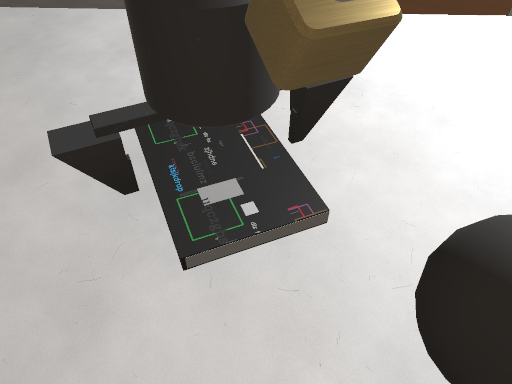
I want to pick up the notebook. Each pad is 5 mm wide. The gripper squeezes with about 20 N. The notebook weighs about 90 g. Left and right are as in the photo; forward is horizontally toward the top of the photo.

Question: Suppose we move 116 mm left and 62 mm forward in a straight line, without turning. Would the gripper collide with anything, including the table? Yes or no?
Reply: Yes
